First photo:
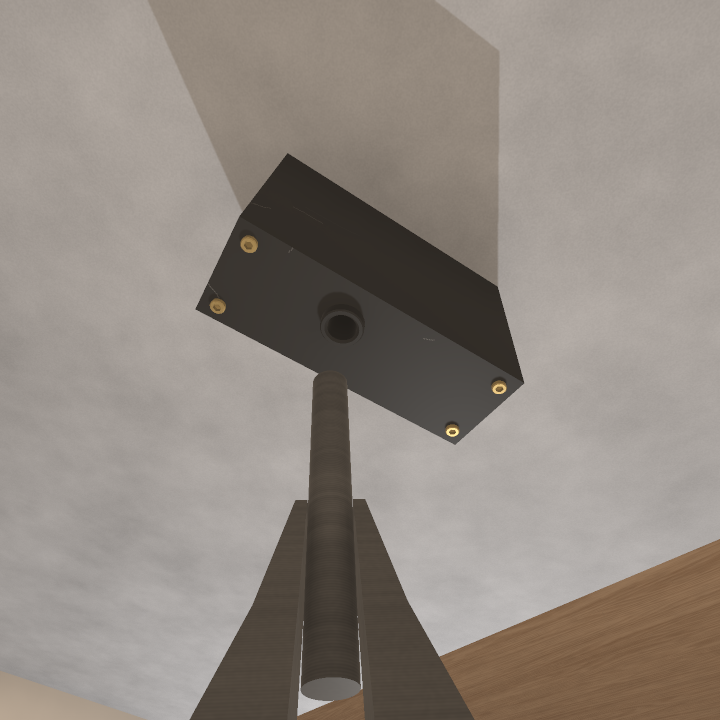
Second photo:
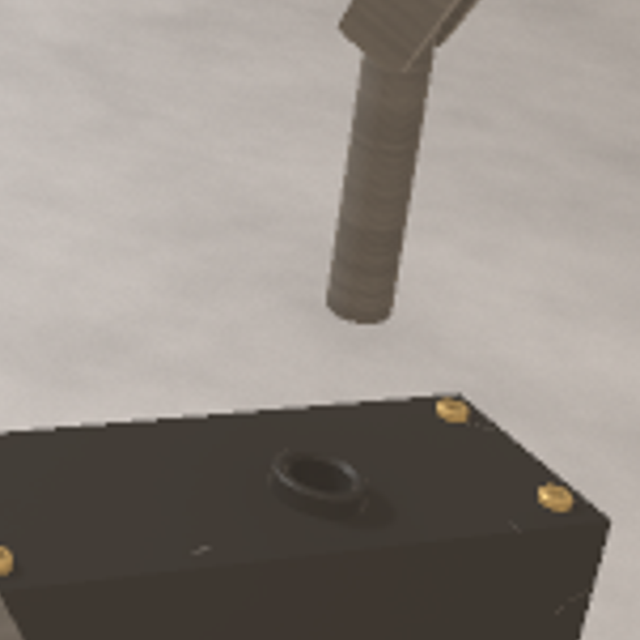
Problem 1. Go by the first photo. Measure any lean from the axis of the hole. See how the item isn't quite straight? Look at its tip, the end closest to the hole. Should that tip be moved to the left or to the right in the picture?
Right

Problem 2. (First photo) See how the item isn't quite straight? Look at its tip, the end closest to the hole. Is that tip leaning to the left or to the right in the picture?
Left
